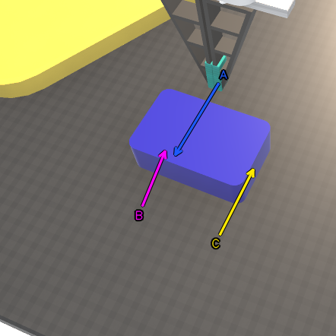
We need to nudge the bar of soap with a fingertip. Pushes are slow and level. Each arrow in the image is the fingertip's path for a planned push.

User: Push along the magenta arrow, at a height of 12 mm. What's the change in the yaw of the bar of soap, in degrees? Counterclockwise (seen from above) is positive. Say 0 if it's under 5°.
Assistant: -15
